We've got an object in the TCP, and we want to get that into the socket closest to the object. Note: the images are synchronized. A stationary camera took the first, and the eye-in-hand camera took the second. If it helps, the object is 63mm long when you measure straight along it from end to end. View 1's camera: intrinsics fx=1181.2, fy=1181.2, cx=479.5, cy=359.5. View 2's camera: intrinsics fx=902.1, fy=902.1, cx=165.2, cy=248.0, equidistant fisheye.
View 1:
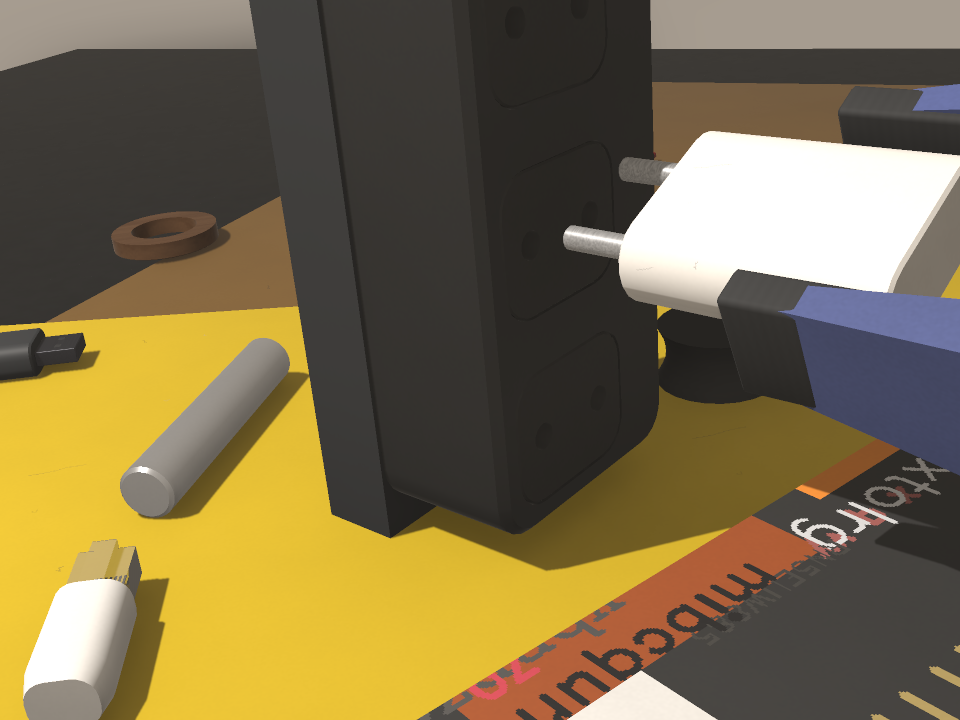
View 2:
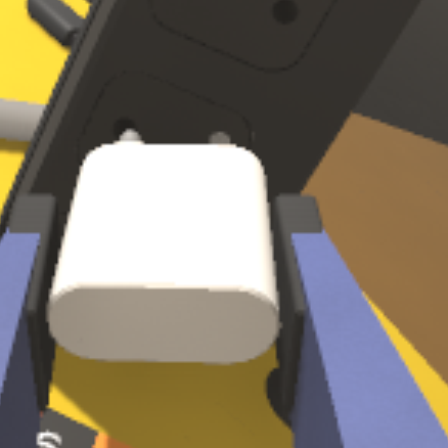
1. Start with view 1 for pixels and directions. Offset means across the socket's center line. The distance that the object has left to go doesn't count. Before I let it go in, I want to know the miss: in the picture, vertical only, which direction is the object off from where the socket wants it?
Up
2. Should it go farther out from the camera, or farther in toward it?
Farther out from the camera, 2.8 mm.
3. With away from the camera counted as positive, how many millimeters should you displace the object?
2.8 mm
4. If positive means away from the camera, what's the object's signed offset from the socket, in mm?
-2.8 mm
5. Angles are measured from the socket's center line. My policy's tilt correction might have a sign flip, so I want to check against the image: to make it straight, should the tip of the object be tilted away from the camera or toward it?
The tip should be tilted toward the camera.
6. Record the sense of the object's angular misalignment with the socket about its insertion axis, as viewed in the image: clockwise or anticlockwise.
anticlockwise
